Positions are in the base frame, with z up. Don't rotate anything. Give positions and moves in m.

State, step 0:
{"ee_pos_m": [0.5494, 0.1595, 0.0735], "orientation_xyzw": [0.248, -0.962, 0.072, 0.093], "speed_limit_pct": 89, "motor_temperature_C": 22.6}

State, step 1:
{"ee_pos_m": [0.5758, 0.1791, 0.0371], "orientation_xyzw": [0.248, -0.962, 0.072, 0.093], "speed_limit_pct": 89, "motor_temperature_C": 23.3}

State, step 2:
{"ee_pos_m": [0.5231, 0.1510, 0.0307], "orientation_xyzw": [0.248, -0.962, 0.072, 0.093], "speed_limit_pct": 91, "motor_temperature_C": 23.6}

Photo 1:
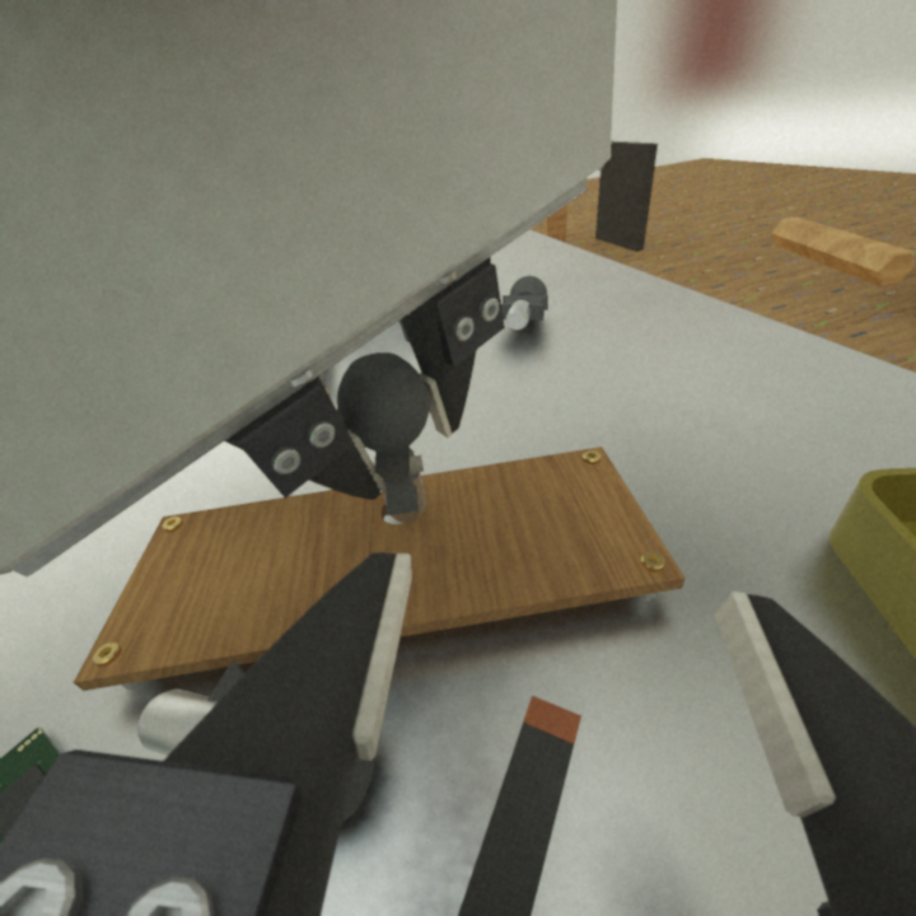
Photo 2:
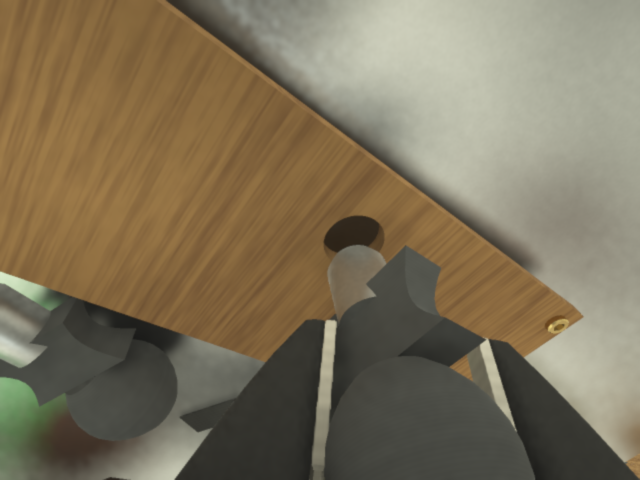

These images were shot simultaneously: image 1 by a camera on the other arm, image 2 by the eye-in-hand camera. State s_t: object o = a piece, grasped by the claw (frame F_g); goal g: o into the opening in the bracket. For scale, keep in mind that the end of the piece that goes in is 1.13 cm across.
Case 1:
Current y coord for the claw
0.1510 m
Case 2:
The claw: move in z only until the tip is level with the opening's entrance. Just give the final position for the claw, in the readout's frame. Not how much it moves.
[0.5231, 0.1510, 0.0288]
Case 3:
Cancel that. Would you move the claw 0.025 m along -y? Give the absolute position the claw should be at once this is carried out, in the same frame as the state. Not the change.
[0.5231, 0.1260, 0.0307]
